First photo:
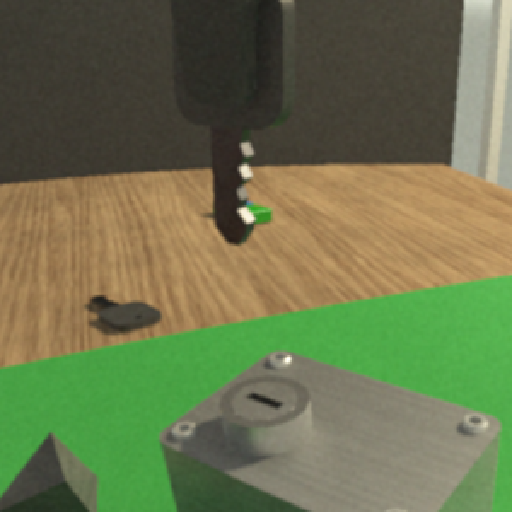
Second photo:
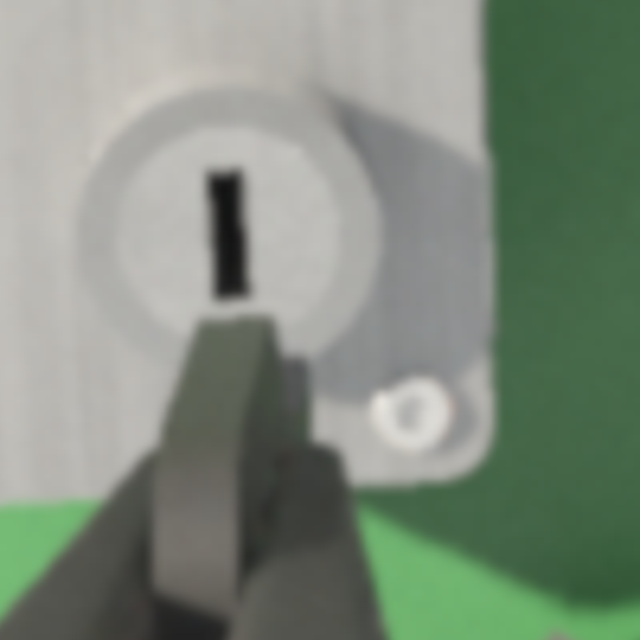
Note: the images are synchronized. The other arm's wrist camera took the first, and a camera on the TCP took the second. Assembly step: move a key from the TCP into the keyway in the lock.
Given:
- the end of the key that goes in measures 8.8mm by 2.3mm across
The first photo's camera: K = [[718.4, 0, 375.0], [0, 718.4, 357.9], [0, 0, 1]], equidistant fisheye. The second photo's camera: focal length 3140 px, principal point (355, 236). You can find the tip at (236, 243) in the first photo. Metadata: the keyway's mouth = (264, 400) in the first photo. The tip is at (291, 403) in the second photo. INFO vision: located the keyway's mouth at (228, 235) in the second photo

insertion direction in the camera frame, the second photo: [-0.02, -0.26, 0.97]
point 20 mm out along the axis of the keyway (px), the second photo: (223, 322)
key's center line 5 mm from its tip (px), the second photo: (285, 432)
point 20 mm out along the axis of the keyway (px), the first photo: (255, 320)
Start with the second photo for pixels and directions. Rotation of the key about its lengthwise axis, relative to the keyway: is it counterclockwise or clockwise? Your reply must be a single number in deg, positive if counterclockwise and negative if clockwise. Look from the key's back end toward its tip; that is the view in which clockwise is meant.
0
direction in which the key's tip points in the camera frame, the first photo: [-0.03, 0.88, 0.47]
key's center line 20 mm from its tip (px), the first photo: (232, 140)
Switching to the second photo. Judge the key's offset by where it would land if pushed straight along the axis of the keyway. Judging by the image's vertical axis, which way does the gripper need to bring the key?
Down
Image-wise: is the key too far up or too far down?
Too far up
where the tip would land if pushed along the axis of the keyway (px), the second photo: (289, 219)
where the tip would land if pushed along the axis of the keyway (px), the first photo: (256, 410)
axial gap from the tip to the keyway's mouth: 39.0 mm
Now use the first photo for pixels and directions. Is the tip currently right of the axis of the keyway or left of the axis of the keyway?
left
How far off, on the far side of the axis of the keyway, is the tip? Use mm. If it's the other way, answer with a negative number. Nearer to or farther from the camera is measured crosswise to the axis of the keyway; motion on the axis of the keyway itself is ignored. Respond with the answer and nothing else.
-3.6
